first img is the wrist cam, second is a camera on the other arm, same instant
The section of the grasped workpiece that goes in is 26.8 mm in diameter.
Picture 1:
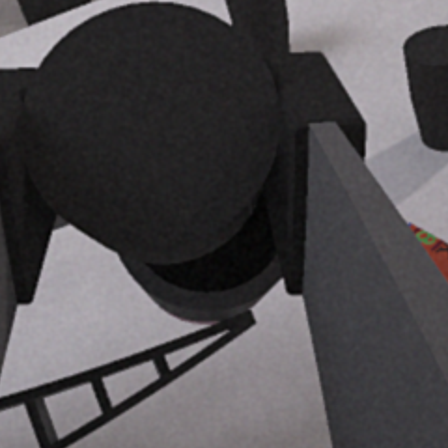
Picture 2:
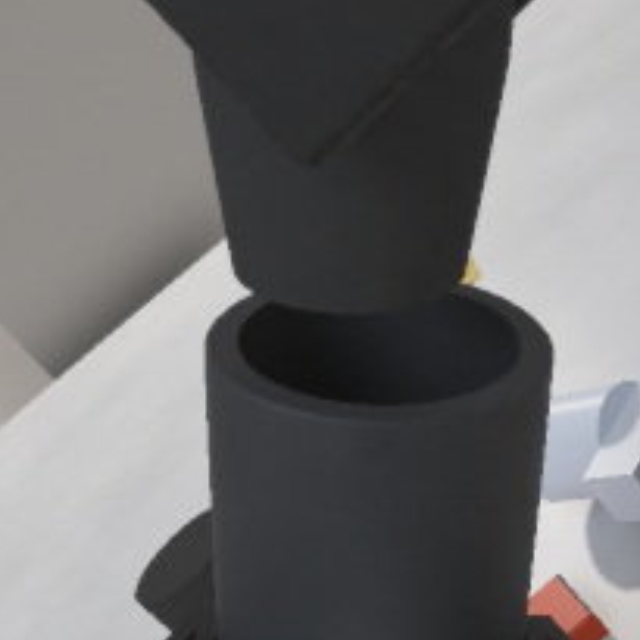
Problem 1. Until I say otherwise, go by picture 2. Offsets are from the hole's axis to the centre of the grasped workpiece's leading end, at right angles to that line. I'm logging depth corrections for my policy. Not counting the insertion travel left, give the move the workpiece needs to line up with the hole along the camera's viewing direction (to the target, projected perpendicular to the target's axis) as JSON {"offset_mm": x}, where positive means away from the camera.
{"offset_mm": 5}
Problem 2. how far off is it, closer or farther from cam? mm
closer, 5 mm
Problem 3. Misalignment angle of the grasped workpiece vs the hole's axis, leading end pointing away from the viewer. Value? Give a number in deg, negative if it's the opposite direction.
1
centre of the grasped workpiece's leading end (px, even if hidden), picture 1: (172, 195)
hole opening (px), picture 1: (208, 212)
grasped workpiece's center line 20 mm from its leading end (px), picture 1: (162, 162)
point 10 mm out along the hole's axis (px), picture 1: (208, 200)
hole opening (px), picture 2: (379, 337)
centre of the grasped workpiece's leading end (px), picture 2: (349, 262)
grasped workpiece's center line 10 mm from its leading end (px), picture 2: (350, 157)
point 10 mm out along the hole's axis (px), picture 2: (382, 240)
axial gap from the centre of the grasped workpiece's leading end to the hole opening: 10 mm
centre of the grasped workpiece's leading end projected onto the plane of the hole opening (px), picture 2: (347, 359)
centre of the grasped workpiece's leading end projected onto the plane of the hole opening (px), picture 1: (175, 207)
